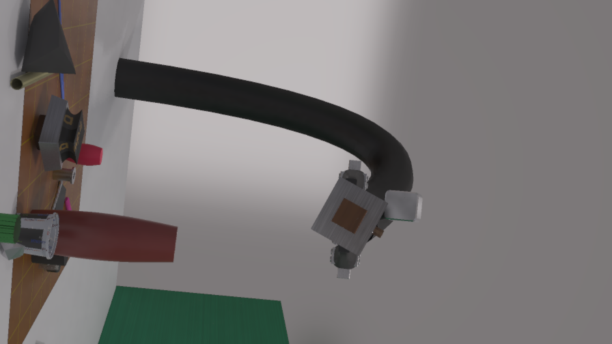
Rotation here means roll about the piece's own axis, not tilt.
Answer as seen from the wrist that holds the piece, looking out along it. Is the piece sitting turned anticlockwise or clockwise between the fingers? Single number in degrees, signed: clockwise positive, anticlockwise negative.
-23
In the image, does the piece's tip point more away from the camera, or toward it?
toward
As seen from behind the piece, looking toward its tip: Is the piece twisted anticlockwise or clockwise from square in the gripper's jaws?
anticlockwise
